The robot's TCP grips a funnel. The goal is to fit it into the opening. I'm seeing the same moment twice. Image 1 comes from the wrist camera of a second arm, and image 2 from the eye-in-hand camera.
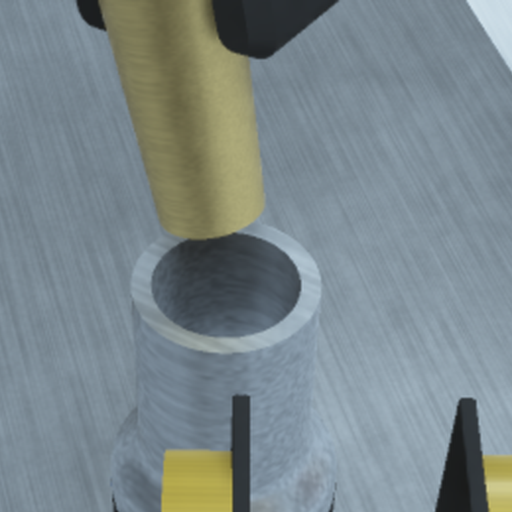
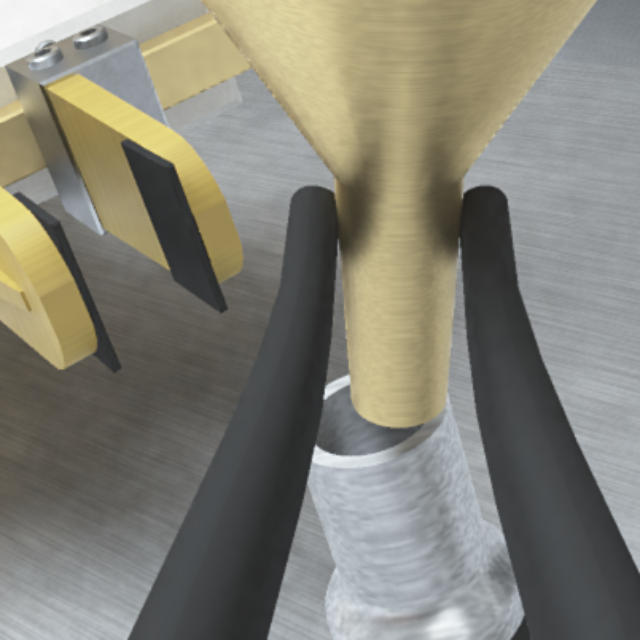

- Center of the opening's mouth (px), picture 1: (226, 283)
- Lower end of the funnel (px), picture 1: (211, 208)
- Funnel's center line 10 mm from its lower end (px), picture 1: (194, 117)
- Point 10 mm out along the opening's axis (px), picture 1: (227, 205)
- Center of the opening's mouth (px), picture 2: (370, 414)
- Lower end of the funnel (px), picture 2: (399, 396)
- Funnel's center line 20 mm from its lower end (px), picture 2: (399, 244)
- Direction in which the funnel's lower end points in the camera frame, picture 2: [0.00, 0.85, 0.52]
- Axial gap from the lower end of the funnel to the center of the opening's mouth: 4 mm
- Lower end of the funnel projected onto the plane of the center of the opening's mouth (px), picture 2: (408, 428)
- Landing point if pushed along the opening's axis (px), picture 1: (211, 242)
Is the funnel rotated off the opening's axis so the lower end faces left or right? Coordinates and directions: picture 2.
Left
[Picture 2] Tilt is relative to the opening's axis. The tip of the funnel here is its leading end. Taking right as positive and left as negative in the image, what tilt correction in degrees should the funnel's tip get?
13°
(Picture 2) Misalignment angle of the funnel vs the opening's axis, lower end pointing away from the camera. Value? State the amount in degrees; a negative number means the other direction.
5
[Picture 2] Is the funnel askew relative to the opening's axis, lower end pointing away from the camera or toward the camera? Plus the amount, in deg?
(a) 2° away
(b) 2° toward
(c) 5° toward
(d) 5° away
d
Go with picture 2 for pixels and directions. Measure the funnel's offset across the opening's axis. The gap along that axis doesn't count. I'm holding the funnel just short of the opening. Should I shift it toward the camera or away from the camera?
I should shift it away from the camera.
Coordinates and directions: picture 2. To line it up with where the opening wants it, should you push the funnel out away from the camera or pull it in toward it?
Push out
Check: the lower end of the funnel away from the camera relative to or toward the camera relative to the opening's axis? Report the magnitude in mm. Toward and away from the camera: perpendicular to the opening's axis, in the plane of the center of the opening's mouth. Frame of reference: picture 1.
6 mm away
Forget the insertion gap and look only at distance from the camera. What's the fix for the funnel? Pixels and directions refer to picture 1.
Move it toward the camera.
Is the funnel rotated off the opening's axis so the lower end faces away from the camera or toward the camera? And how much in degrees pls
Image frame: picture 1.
10° toward
